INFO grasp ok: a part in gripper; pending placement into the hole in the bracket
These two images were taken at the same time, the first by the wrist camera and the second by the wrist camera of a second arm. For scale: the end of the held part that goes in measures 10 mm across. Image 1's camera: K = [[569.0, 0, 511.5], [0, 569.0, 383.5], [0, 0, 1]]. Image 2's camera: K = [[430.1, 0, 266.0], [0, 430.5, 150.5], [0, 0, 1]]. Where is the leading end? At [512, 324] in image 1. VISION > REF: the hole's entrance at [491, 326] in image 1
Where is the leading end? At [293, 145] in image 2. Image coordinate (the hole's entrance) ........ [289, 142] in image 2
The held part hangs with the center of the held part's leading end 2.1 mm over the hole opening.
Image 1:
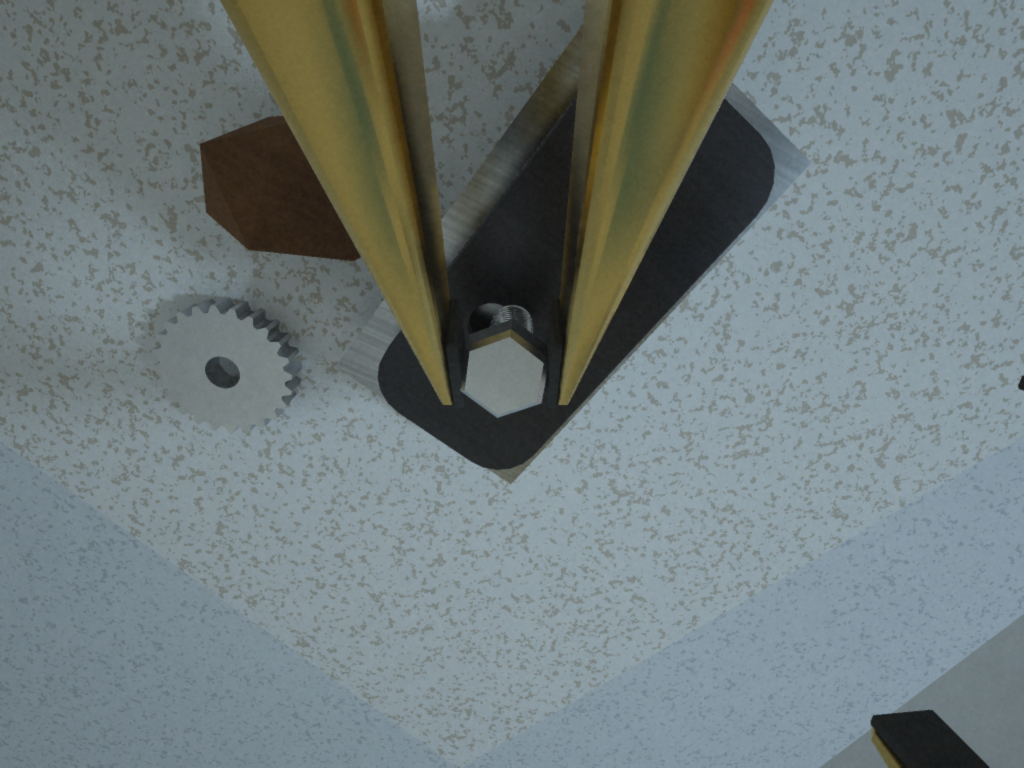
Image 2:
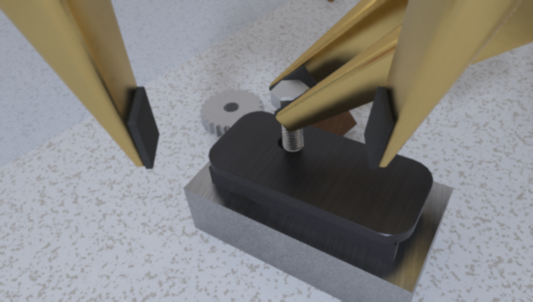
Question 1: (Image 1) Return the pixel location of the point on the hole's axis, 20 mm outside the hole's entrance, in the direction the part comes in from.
[488, 355]

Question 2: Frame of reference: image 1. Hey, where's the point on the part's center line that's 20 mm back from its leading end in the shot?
[507, 353]

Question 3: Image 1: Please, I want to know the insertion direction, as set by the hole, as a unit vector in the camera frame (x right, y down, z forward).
[0.00, -0.39, 0.92]

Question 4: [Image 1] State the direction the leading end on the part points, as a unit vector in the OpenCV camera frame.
[0.05, -0.39, 0.92]

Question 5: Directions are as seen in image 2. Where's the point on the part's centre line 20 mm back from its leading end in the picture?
[291, 111]

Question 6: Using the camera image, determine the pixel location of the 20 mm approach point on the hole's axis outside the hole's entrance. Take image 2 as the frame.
[287, 110]

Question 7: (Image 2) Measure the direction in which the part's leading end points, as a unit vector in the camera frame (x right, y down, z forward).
[0.07, 0.76, 0.64]

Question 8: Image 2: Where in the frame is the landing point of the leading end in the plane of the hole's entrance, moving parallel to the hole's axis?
[293, 148]

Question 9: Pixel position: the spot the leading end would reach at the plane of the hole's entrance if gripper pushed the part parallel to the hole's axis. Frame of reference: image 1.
[512, 321]

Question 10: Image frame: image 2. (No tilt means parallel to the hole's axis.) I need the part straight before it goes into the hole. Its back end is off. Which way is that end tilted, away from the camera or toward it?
Away from the camera.

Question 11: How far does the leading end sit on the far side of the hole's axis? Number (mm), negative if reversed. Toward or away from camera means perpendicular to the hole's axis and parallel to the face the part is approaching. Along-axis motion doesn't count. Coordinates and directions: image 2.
-4.9

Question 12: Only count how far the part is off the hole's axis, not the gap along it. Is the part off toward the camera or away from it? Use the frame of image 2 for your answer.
toward

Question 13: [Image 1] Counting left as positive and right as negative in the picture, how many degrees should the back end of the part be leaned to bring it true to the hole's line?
-3°

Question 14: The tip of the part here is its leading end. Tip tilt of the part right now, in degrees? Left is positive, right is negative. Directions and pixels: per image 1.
-3°
